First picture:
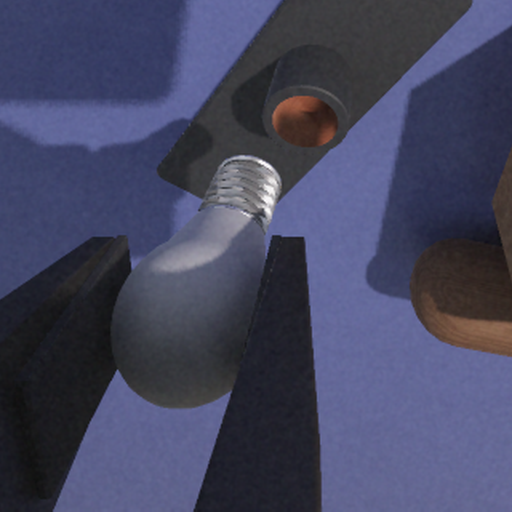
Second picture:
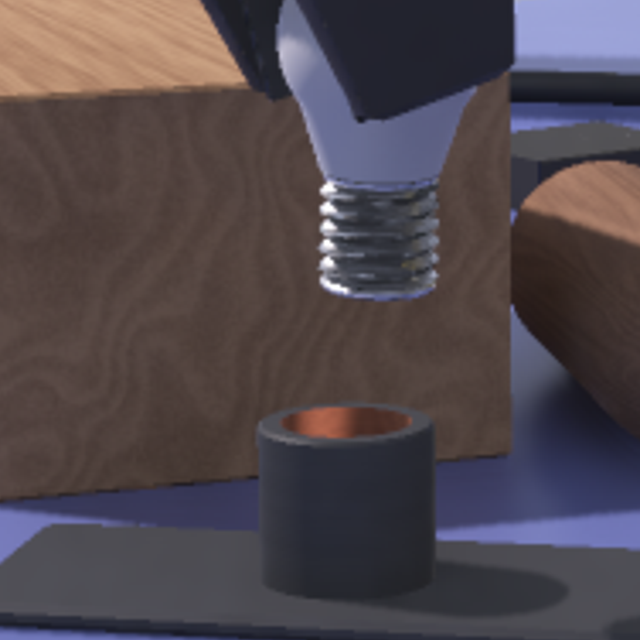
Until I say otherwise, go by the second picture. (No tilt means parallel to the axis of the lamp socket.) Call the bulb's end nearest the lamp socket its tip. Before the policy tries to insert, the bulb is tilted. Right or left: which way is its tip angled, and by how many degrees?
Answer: Left, 1.9 degrees
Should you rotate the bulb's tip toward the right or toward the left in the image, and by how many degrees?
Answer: Toward the right, 1.9°
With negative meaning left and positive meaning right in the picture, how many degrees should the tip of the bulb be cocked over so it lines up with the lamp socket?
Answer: 1.9°
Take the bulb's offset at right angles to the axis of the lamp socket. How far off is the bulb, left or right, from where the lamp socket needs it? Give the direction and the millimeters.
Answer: 3.4 mm right
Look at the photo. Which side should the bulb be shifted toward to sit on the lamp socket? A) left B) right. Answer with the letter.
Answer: A
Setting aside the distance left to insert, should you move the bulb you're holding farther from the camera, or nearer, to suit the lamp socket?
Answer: Farther
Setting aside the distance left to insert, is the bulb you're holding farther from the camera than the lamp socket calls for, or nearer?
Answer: Nearer
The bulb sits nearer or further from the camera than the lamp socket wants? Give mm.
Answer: Nearer, 7.3 mm.
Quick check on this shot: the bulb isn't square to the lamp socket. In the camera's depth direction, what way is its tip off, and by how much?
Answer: Away from the camera, 4.2°
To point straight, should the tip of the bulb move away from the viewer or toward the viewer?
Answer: toward
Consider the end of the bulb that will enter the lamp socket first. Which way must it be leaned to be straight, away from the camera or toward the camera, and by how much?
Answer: Toward the camera, 4.2°
